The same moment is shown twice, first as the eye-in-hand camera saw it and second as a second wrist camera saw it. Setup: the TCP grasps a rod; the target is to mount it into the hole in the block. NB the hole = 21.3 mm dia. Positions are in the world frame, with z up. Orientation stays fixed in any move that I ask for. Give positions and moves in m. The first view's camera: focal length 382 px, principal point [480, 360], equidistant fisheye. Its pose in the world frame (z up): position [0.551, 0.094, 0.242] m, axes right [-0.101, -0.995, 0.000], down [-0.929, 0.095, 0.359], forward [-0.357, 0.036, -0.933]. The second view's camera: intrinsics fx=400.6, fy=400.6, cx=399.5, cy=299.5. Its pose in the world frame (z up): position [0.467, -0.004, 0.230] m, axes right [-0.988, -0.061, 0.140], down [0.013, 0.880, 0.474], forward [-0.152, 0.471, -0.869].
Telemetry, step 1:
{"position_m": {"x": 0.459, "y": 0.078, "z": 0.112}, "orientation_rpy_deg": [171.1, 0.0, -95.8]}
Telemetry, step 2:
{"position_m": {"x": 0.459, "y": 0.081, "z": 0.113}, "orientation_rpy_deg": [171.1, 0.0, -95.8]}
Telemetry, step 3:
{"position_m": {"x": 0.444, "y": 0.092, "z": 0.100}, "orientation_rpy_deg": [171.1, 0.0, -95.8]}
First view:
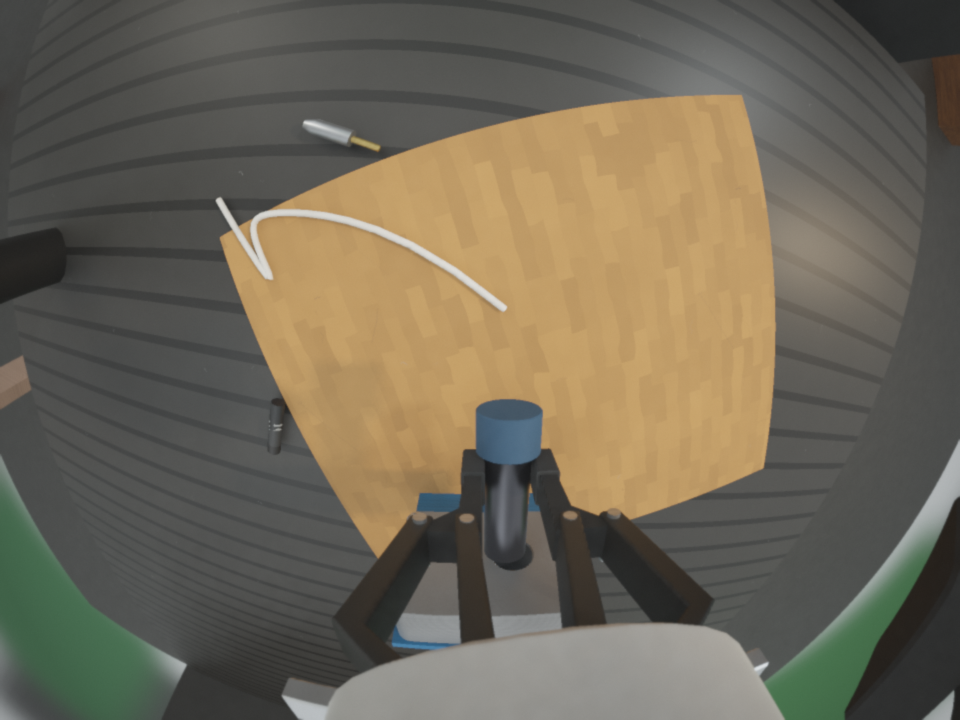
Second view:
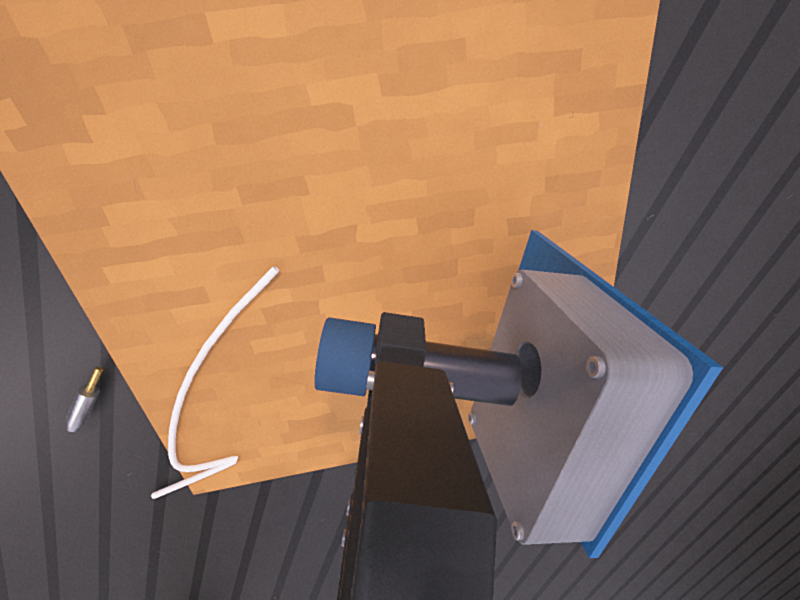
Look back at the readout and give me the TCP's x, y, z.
{"x": 0.444, "y": 0.092, "z": 0.100}

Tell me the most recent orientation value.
[171.1, 0.0, -95.8]

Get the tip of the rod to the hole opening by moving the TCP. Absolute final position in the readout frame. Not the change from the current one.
{"x": 0.438, "y": 0.088, "z": 0.098}

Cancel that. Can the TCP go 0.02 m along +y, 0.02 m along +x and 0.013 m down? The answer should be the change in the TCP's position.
{"x": 0.020, "y": 0.020, "z": -0.013}

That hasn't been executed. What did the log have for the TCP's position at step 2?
{"x": 0.459, "y": 0.081, "z": 0.113}
